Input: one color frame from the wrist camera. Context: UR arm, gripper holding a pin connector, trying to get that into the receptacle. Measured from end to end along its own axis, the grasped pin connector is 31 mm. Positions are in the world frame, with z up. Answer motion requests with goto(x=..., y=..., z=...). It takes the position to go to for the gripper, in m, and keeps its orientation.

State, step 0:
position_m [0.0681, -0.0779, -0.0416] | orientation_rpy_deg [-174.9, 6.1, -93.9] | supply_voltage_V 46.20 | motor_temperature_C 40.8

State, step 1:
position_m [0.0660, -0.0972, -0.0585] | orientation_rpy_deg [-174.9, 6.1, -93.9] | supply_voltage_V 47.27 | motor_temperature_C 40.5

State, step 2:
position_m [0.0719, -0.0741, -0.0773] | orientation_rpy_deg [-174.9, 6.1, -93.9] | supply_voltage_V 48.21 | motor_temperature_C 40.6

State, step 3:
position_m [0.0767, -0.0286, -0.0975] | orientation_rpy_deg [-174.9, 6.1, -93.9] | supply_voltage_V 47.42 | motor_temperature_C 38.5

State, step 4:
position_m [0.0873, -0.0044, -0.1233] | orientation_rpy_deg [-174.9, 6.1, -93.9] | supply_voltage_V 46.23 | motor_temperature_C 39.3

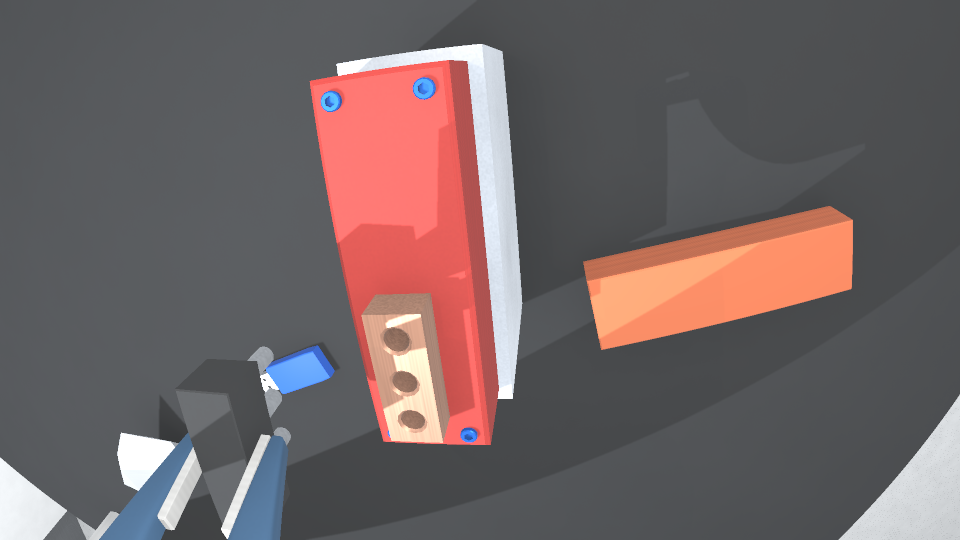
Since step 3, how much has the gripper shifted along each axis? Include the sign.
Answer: [0.0106, 0.0242, -0.0258]

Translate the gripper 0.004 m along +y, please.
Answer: goto(x=0.0873, y=-0.0004, z=-0.1233)

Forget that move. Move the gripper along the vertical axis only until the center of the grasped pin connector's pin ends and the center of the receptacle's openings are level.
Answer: goto(x=0.0873, y=-0.0044, z=-0.1282)
